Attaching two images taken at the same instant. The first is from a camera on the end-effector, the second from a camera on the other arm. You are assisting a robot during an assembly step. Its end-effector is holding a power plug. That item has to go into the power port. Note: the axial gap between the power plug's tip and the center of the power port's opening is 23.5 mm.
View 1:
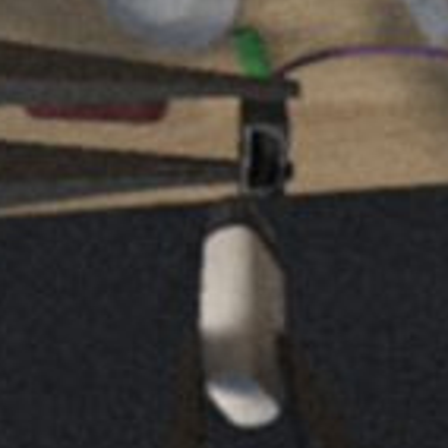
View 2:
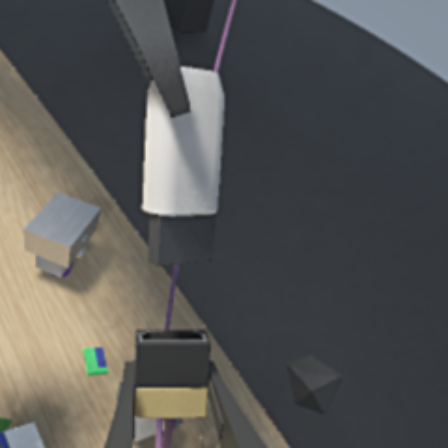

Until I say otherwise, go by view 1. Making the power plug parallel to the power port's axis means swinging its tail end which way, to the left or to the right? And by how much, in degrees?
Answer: Right, 3°
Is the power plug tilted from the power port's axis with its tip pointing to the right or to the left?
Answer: Right
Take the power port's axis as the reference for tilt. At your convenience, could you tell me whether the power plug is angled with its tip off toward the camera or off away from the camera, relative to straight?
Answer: Toward
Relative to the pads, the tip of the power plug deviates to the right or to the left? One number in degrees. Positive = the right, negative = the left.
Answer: 3
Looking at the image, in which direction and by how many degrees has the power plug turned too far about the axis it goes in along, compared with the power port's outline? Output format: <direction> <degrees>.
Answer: counterclockwise 30
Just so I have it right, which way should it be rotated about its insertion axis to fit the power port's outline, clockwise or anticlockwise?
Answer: Clockwise
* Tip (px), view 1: [244, 222]
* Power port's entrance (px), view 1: [264, 161]
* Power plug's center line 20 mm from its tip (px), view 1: [244, 285]
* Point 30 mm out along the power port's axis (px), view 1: [272, 239]
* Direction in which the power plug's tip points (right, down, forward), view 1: [0.08, -0.65, 0.76]
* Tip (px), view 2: [177, 259]
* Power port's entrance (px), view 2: [172, 335]
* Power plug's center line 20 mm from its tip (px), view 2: [182, 184]
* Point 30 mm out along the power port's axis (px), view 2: [174, 231]
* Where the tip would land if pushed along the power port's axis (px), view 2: [175, 342]
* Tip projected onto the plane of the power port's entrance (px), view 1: [240, 162]
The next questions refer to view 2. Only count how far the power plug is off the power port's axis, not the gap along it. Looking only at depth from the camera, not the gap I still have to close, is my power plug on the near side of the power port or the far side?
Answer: It's on the near side.
